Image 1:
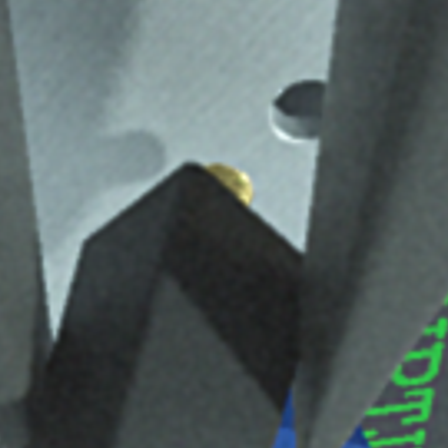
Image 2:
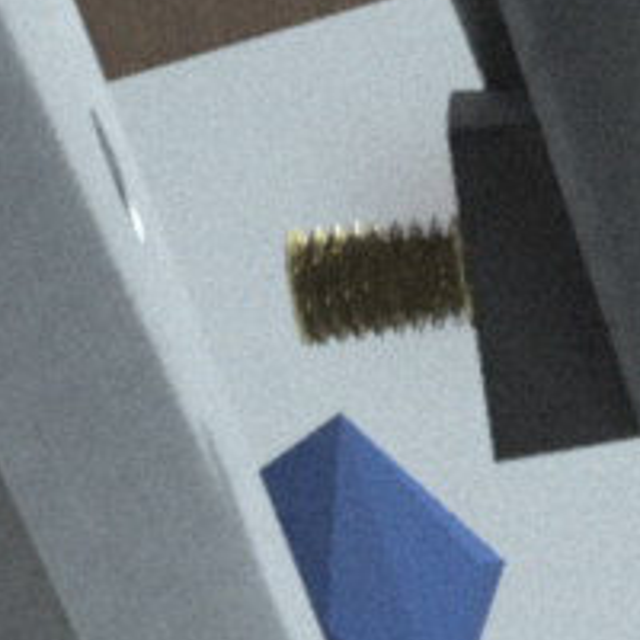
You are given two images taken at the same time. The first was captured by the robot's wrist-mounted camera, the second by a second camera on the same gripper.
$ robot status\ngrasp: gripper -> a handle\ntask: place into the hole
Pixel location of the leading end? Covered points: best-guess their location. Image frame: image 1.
[221, 187]
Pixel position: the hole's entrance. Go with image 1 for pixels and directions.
[307, 112]
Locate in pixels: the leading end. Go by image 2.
[295, 290]
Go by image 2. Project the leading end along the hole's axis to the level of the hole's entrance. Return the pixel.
[172, 329]
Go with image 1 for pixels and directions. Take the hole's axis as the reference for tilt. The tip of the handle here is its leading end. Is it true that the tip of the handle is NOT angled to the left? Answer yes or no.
yes
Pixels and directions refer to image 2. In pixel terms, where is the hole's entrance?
[117, 175]
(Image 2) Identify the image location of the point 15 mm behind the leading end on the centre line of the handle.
[522, 264]
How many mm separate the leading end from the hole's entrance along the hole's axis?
8 mm
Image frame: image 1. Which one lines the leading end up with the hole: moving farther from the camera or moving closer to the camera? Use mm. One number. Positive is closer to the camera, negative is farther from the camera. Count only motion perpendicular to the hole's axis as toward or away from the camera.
3
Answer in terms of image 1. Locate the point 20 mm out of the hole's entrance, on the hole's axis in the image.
[317, 237]
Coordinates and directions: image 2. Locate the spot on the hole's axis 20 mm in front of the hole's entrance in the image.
[409, 87]
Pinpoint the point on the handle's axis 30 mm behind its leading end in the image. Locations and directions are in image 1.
[163, 390]
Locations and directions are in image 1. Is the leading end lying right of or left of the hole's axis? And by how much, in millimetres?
Left, 11 mm
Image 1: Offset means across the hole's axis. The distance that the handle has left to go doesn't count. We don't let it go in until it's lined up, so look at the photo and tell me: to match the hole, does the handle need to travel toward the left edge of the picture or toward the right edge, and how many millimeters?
Toward the right edge, 11 mm
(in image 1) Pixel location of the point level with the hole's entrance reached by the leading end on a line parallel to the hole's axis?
[220, 138]
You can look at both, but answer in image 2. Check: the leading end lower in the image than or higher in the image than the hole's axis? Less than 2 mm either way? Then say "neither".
Lower
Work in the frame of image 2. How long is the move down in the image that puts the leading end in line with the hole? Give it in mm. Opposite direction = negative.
-10
